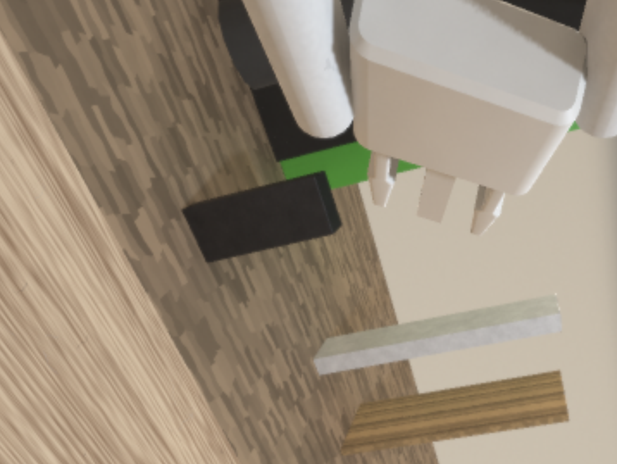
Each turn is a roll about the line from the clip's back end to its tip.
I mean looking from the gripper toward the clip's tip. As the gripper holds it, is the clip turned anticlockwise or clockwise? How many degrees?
Clockwise, 12 deg

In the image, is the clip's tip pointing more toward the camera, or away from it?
Away
